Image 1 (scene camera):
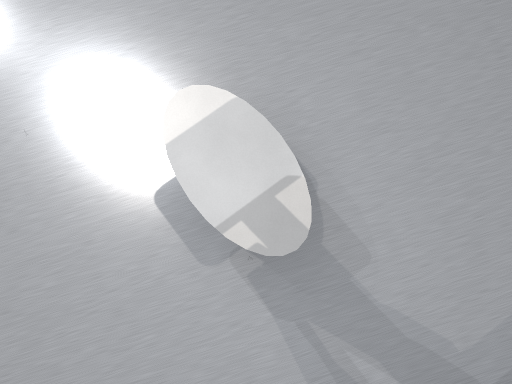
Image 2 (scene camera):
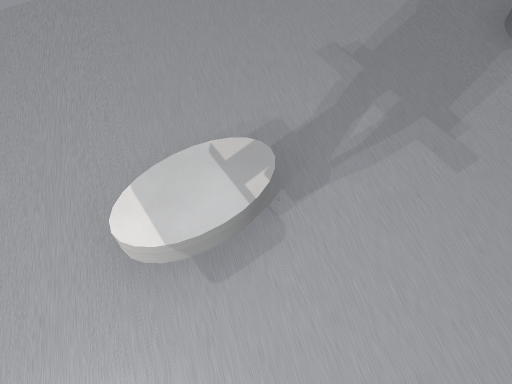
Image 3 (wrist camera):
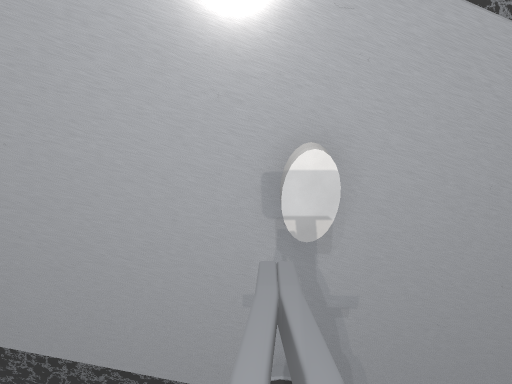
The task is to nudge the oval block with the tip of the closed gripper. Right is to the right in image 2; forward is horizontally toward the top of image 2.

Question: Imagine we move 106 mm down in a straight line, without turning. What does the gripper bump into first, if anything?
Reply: Nothing
